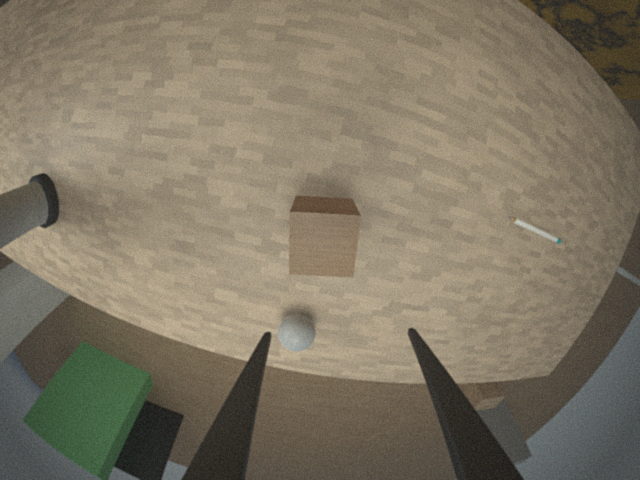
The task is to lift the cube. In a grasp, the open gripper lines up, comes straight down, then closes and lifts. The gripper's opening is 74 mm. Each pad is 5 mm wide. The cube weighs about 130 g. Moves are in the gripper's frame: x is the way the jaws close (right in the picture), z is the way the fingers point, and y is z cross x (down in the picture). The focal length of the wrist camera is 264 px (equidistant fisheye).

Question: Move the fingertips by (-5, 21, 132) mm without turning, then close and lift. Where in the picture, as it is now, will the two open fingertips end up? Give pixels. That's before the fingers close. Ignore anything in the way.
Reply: (289, 258) and (362, 257)

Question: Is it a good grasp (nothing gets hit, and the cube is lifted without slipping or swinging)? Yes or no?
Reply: Yes

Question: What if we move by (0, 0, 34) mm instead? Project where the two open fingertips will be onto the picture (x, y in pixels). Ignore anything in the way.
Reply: (279, 298) and (393, 296)

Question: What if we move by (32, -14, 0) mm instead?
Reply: (332, 313) and (465, 305)
